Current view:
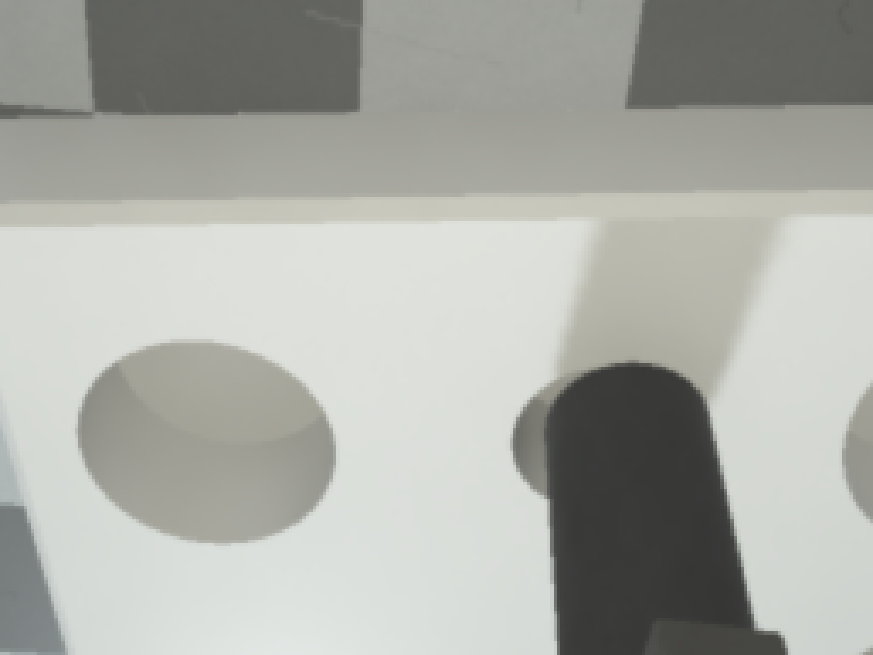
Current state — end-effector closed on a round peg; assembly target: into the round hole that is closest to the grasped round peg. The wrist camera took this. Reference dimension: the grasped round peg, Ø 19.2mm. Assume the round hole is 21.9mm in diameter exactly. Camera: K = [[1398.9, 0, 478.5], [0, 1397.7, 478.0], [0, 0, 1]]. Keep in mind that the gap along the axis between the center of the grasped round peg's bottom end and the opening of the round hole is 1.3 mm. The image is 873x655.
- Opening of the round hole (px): (603, 443)
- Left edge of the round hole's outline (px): (512, 454)
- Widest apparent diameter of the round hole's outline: 185 px
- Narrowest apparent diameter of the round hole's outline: 145 px
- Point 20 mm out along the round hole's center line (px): (616, 555)
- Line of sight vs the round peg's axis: 37 degrees
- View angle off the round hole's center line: 38 degrees
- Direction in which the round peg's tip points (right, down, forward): [0.00, -0.63, 0.78]
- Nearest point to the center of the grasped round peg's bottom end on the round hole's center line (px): (604, 449)
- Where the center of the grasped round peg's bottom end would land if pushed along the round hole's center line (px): (624, 414)

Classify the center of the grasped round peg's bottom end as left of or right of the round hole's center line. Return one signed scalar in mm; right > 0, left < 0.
2.9

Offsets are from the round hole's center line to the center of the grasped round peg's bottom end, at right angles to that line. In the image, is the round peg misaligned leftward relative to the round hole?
No

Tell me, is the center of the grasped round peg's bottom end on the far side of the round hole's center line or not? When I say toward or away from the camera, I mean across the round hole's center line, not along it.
No

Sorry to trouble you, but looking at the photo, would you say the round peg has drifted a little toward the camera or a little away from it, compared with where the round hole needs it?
toward

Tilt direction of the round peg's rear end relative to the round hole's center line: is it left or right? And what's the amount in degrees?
0 degrees
